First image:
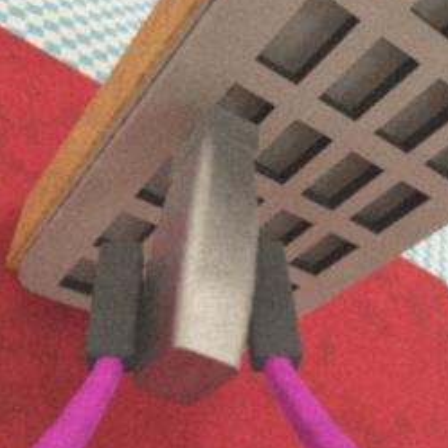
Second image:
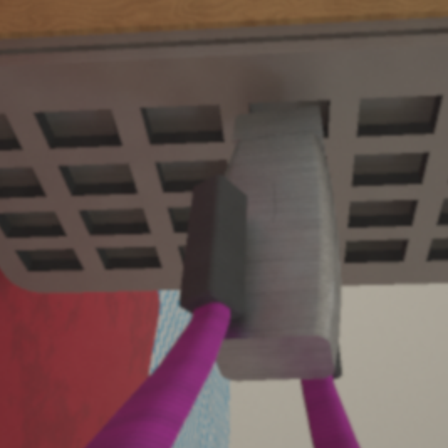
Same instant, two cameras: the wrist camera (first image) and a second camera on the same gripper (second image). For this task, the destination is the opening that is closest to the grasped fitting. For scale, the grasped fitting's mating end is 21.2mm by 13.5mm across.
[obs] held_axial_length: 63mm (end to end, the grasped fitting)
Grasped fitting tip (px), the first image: (214, 141)
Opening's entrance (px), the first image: (230, 121)
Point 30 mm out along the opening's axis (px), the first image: (239, 203)
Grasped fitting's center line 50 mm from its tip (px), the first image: (192, 308)
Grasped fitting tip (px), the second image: (281, 130)
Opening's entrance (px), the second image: (289, 121)
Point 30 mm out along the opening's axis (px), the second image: (295, 206)
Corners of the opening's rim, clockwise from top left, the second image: (248, 103), (330, 99), (328, 138), (252, 141)
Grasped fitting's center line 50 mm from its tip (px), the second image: (275, 290)
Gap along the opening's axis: 8.1 mm
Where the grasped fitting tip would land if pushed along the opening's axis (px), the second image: (280, 110)
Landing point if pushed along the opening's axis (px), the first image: (213, 121)
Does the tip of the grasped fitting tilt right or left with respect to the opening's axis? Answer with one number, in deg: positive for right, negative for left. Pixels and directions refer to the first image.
7.0
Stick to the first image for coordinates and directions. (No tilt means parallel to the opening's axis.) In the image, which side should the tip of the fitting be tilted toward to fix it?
Left
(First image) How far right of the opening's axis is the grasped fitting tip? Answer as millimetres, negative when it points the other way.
-4.6
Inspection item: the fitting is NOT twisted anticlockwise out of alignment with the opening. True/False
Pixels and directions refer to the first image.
False
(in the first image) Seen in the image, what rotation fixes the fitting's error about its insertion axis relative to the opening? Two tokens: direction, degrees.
clockwise 7.1
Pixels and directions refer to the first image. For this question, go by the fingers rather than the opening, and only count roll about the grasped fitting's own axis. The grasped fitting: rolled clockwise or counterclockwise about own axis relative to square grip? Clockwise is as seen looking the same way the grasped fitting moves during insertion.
Clockwise
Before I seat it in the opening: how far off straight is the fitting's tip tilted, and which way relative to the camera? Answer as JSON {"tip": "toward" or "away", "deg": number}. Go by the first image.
{"tip": "away", "deg": 2.5}
